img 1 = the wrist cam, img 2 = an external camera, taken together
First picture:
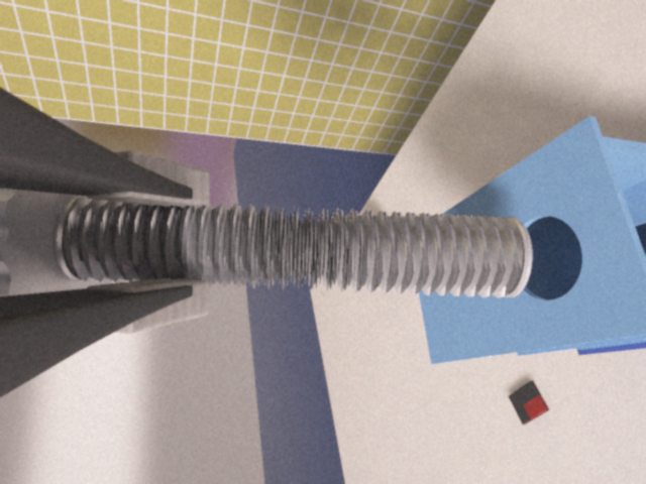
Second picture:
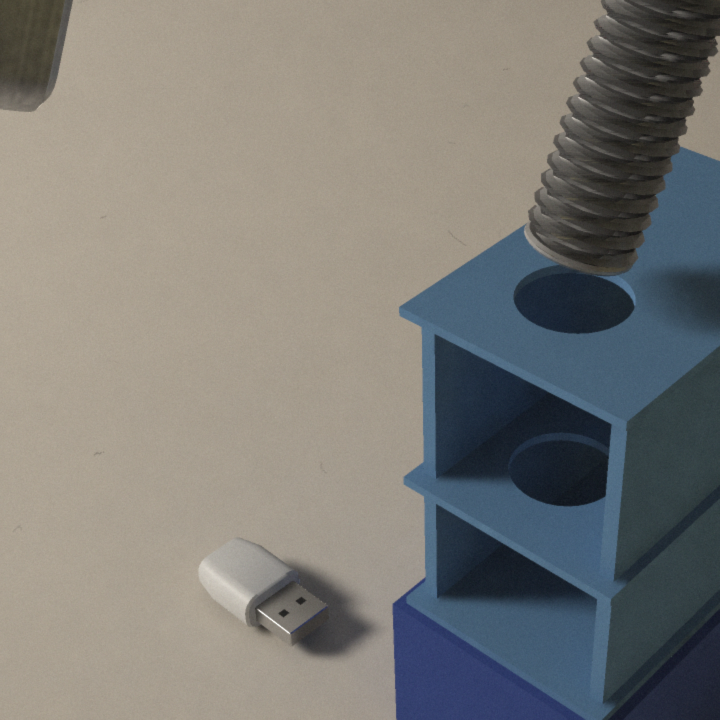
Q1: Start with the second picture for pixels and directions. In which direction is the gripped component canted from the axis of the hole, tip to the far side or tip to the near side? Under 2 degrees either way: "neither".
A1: near side

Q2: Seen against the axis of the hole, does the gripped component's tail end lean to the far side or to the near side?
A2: far side

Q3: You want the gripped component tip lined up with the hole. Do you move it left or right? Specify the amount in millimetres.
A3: 0 mm

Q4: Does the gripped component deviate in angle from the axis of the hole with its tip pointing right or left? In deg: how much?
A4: 15 degrees left
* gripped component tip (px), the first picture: [511, 257]
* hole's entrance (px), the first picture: [543, 257]
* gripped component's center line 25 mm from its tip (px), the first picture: [408, 252]
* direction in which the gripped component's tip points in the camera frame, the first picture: [1.00, 0.04, 0.05]
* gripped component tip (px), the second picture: [577, 249]
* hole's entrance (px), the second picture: [574, 297]
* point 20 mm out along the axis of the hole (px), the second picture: [580, 198]
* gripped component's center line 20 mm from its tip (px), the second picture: [617, 141]
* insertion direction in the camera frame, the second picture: [0.04, 0.80, 0.60]
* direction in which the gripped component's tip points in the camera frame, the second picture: [-0.25, 0.84, 0.49]
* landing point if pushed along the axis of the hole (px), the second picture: [574, 297]
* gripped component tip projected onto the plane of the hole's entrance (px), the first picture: [542, 257]
